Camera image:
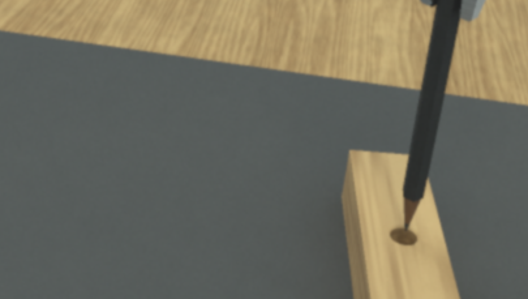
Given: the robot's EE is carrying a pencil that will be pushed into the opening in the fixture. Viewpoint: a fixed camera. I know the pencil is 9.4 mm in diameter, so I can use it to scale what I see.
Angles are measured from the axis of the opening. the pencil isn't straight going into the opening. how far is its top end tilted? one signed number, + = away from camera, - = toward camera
-10°

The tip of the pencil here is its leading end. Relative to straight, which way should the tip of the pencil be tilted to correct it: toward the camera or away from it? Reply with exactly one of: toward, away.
toward

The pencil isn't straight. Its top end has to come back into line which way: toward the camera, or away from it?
away
